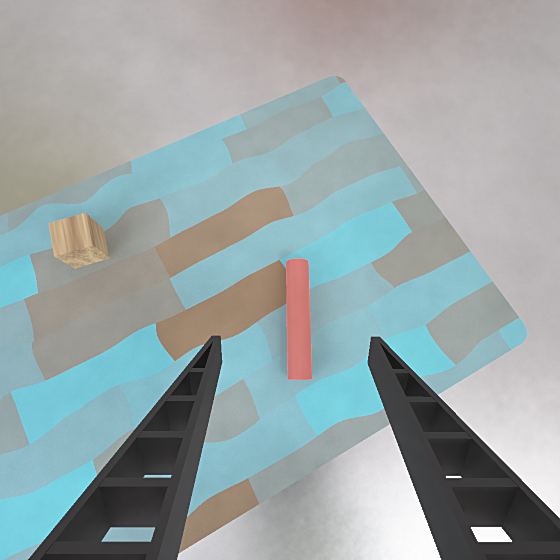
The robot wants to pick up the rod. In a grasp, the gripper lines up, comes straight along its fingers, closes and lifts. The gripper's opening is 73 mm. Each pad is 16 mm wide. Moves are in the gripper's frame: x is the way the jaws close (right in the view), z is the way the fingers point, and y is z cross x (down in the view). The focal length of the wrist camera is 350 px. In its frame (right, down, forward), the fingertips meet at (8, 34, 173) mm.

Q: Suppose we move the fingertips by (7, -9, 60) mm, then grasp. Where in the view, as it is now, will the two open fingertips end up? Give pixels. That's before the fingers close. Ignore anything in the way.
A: (245, 284) and (358, 285)

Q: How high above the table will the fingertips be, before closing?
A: 35 mm

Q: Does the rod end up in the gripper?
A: No.
